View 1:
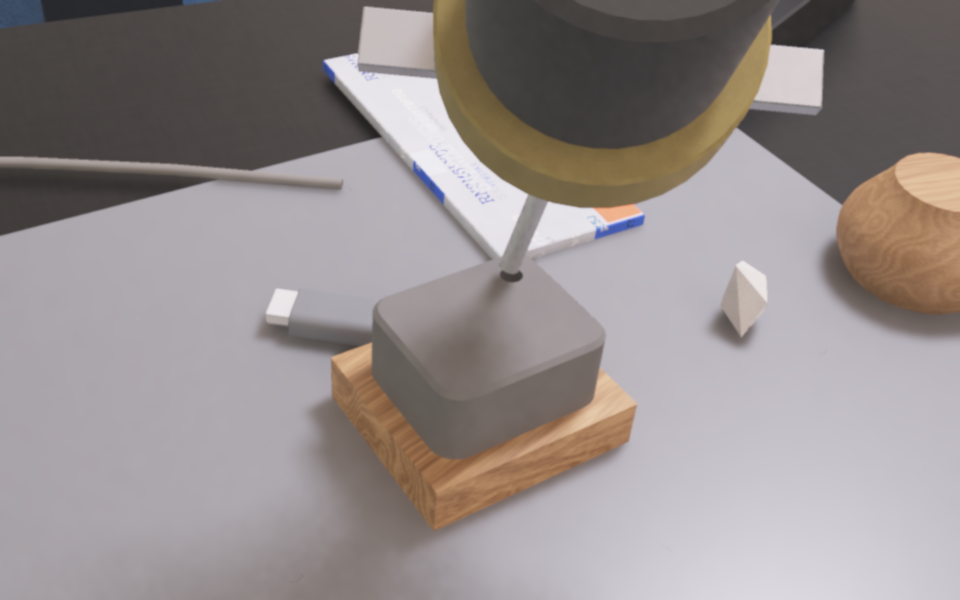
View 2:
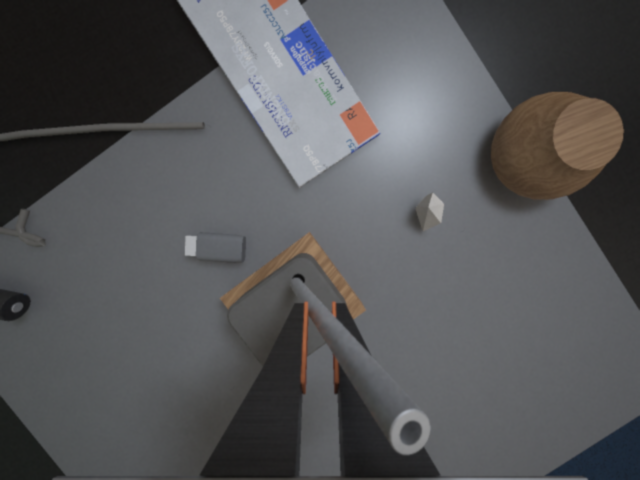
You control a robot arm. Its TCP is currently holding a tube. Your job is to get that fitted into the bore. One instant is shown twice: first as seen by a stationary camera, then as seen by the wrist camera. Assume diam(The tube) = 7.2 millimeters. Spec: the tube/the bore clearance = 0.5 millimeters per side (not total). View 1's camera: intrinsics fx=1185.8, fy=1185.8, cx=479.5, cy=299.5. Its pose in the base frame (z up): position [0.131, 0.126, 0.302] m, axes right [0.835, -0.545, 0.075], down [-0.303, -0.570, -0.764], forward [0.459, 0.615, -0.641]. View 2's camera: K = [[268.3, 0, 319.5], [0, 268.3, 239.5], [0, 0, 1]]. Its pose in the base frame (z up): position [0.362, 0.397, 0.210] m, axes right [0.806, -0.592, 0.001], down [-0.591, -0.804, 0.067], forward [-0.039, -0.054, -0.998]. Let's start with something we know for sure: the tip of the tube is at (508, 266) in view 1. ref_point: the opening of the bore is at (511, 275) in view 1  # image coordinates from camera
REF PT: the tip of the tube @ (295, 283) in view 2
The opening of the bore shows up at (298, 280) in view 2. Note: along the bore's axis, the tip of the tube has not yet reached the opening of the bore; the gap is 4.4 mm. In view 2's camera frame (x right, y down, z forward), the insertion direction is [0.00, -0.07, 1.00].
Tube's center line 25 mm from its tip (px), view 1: (533, 209)
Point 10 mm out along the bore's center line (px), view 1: (514, 252)
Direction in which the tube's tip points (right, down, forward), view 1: [-0.31, 0.74, 0.60]
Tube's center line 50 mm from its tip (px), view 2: (313, 306)
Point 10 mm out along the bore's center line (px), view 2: (297, 283)
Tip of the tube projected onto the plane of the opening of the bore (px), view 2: (296, 282)
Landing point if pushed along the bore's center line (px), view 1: (507, 276)
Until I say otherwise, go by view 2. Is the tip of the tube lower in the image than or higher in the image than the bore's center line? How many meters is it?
Lower, 0.001 m
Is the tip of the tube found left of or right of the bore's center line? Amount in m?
Left, 0.001 m
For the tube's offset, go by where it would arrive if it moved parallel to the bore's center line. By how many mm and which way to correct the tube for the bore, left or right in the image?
1 mm right
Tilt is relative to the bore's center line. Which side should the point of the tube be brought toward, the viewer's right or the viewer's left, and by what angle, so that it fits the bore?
The viewer's right, 13°
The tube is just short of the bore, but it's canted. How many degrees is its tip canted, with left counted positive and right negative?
+13°
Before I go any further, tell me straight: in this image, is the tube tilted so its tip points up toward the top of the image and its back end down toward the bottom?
No
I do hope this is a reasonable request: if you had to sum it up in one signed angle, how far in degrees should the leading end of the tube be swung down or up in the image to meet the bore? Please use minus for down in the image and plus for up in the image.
+2°
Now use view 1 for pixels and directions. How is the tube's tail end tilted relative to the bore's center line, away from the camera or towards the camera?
Away
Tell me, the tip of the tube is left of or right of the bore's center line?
Left
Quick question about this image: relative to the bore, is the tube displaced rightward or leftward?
It's displaced leftward.
